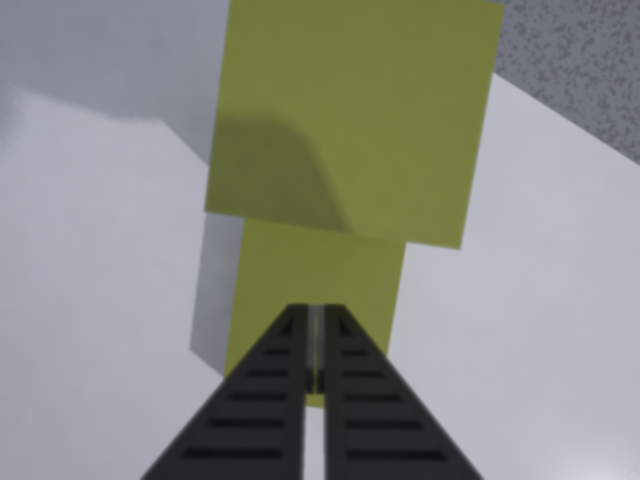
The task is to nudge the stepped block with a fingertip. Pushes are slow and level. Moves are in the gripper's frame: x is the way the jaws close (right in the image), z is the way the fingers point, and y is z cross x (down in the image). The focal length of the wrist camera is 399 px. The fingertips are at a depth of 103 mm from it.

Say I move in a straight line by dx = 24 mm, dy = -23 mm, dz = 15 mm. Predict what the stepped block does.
It slides, and turns counterclockwise by about 15° (seen from above).

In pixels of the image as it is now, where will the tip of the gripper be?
(414, 213)

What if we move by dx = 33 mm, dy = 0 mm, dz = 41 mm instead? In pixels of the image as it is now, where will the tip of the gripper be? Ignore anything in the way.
(413, 226)

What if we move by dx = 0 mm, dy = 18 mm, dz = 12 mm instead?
(316, 325)

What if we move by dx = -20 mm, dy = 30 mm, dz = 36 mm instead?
(264, 296)

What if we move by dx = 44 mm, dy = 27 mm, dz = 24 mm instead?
(443, 319)

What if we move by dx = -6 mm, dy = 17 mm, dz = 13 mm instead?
(296, 324)

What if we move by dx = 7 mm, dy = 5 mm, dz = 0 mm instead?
(341, 331)

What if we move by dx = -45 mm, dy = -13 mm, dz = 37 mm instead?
(174, 196)

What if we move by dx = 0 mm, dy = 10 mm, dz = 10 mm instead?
(316, 313)
